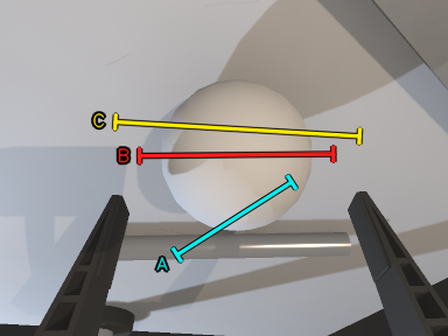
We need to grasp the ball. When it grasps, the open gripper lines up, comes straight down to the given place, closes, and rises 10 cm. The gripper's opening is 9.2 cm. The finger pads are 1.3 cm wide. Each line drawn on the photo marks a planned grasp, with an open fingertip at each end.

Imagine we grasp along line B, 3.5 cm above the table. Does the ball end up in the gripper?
Yes.
